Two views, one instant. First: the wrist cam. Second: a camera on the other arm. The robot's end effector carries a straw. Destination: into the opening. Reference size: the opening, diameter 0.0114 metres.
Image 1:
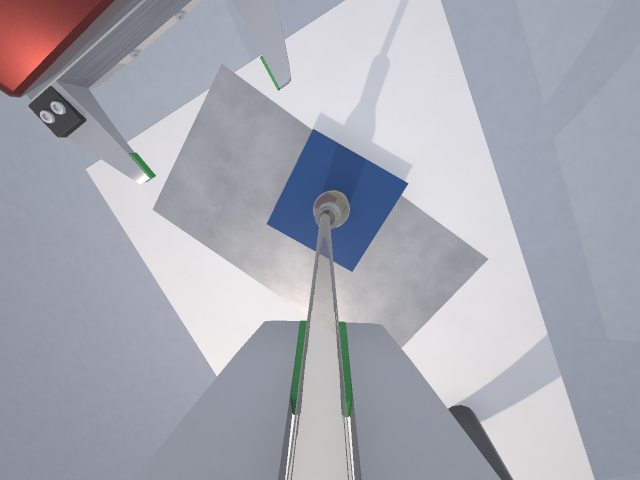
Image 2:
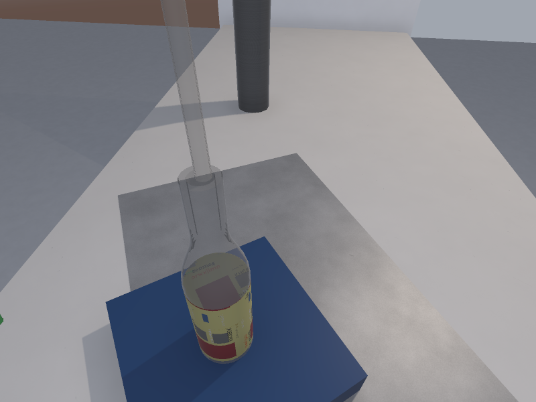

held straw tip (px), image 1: [324, 218]
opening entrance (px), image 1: [327, 218]
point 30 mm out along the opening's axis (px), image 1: [323, 224]
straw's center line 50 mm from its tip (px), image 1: [324, 235]
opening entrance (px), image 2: [200, 177]
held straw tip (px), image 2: [203, 177]
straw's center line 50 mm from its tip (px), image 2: [178, 35]
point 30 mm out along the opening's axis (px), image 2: [188, 104]
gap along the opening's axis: 0.4 mm
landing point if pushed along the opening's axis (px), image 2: [203, 178]
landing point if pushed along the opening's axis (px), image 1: [324, 218]
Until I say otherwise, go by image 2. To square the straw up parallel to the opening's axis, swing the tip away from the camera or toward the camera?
away
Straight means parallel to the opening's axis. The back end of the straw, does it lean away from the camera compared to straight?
Yes
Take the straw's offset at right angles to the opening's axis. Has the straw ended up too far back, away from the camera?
No
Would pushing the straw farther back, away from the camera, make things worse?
No
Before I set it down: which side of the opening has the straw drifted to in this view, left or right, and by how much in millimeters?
Right, 1.3 millimeters
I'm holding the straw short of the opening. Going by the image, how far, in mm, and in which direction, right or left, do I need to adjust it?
1.3 mm, left
